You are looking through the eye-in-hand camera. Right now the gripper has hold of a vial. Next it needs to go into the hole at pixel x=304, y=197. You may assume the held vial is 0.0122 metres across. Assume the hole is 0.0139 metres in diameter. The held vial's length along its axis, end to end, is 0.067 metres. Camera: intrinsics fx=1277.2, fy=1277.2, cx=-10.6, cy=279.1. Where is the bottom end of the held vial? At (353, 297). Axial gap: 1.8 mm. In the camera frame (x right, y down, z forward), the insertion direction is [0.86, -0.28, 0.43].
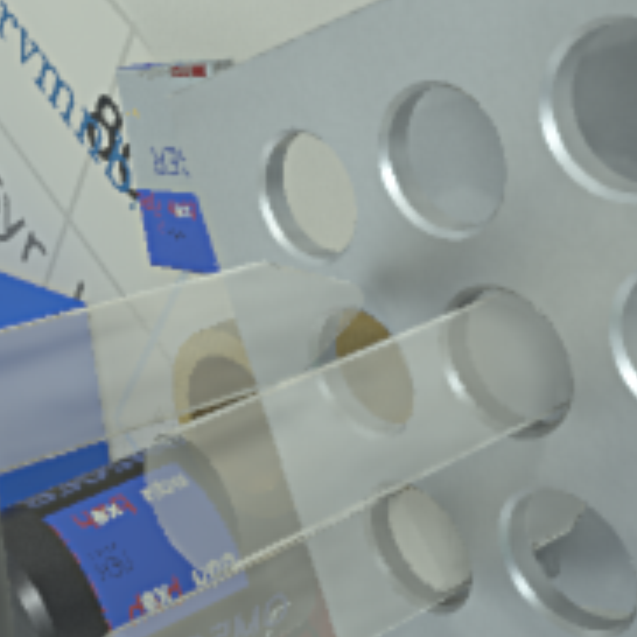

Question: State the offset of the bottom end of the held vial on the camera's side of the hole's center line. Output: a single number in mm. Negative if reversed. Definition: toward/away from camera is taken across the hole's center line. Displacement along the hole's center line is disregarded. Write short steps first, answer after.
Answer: Tip at (353, 297), hole at (304, 197)
Gap along the axis ≈ 1.8 mm
Pushed straight in, it lands at (366, 292)
Its miss has a component of 23.6 px towards the camera
Scale that way ≈ 6.31 px/mm
Offset = 23.6 / 6.31 = 3.7 mm
Answer: 3.7

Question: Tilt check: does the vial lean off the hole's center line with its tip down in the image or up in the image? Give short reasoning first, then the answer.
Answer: Tip at (353, 297)
30 mm back along its center line: (114, 367)
If it were straight, that would be at (117, 390)
The difference has a component of 23.0 px up in the image
At about 10.78 px/mm, that's 23.0 / 10.78 = 2.1 mm
Its tail end leans asin(2.1 / 30) = 4° that way, so its tip points down in the image
Answer: down

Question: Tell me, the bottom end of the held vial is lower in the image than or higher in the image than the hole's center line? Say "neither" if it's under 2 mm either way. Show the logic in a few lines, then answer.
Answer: Tip at (353, 297), hole at (304, 197)
Gap along the axis ≈ 1.8 mm
Pushed straight in, it lands at (366, 292)
Its miss has a component of 110.2 px down in the image
Scale that way ≈ 9.48 px/mm
Offset = 110.2 / 9.48 = 11.6 mm
Answer: lower
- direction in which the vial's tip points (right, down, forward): [0.87, -0.21, 0.45]
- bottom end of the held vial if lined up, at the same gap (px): (291, 202)
